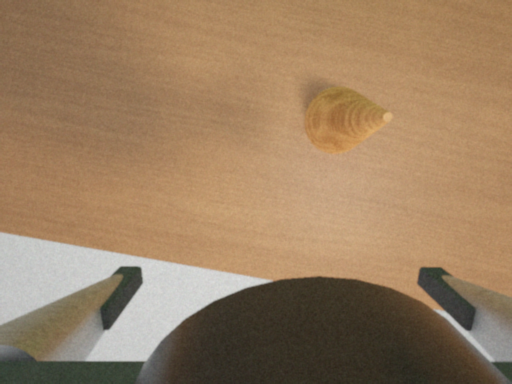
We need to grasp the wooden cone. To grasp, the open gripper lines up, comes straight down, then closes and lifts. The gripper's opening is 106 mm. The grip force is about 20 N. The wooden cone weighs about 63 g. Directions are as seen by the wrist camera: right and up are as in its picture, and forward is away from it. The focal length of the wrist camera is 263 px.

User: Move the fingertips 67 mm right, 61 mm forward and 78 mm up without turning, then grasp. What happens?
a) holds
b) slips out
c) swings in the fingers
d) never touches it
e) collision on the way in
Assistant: a

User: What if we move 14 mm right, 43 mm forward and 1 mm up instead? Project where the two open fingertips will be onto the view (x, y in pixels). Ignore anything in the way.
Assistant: (201, 248) and (393, 249)

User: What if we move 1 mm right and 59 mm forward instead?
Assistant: (186, 244) and (360, 244)

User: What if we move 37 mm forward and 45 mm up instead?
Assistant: (173, 167) and (374, 168)

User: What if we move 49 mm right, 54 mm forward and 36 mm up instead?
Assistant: (265, 186) and (444, 186)
